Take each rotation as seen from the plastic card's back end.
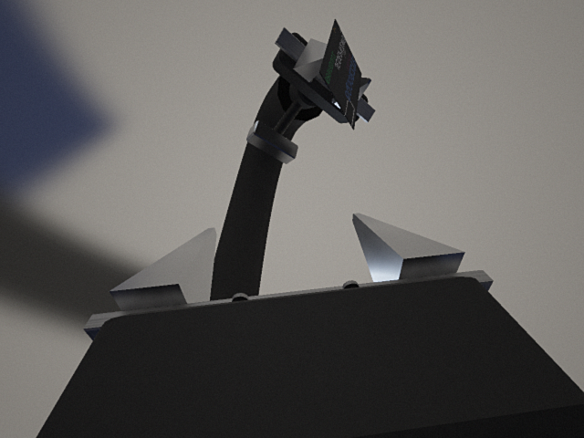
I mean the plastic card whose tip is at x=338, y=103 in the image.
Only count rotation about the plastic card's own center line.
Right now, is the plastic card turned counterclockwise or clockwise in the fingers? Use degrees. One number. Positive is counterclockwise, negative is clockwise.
18.3
